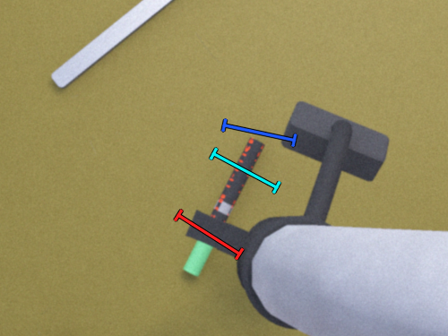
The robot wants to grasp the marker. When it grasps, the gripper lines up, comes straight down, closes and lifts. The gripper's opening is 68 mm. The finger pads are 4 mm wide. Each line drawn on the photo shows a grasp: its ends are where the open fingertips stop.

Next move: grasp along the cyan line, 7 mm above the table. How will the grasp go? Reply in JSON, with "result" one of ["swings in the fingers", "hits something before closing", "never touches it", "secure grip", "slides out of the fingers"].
{"result": "secure grip"}
